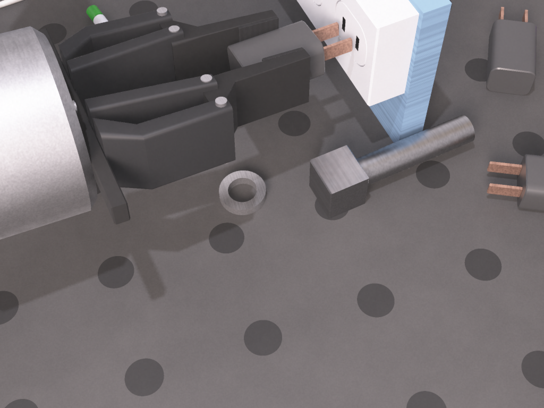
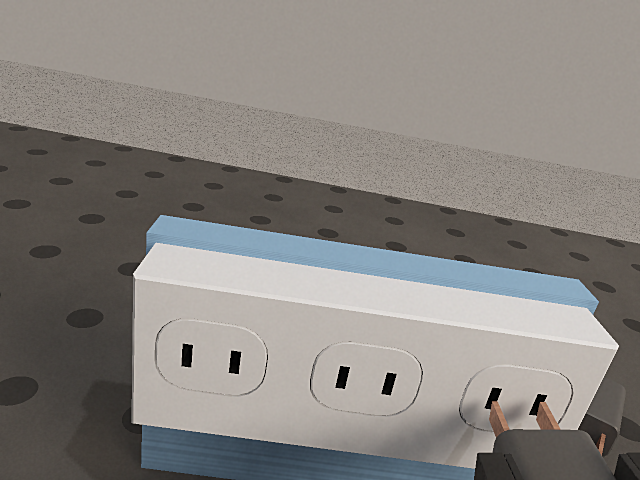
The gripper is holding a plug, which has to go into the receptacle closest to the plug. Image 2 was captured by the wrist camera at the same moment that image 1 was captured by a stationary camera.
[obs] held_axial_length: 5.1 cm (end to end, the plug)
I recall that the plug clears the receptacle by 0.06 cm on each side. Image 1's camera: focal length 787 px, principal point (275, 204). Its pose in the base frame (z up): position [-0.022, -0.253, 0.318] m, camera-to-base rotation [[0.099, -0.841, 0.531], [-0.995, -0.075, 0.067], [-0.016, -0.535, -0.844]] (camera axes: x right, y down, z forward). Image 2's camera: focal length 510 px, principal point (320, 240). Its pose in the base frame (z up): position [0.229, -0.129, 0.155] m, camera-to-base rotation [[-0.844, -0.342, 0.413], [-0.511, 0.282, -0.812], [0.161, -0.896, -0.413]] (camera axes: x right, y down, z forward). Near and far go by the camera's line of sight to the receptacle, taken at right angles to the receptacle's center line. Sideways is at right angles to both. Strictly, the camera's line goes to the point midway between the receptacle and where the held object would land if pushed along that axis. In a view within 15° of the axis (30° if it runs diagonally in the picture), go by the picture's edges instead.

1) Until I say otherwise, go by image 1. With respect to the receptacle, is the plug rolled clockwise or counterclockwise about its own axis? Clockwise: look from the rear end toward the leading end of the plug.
counterclockwise
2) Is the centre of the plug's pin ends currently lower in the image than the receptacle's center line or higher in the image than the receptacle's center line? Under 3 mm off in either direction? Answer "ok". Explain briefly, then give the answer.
Leading end at (345, 36), receptacle at (350, 33)
Gap along the axis ≈ 2.4 mm
Pushed straight in, it lands at (350, 34)
Its miss has a component of 0.4 px down in the image
Scale that way ≈ 2.32 px/mm
Offset = 0.4 / 2.32 = 0.2 mm
Final answer: ok
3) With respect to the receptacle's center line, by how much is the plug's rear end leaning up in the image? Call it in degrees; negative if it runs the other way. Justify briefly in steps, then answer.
Leading end at (345, 36)
10 mm back along its center line: (324, 43)
If it were straight, that would be at (324, 43)
The difference has a component of 0.0 px up in the image
At about 2.33 px/mm, that's 0.0 / 2.33 = 0.0 mm
Its rear end leans asin(0.0 / 10) = 0° that way
Final answer: 0
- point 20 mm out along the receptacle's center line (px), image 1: (309, 48)
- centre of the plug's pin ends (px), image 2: (516, 409)
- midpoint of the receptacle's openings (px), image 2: (515, 401)
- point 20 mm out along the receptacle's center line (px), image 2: (543, 461)
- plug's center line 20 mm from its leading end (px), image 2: (545, 471)
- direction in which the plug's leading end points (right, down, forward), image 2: [0.01, -0.42, 0.91]
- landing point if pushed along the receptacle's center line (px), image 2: (513, 403)
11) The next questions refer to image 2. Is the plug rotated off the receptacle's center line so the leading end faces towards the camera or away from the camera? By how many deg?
0 degrees
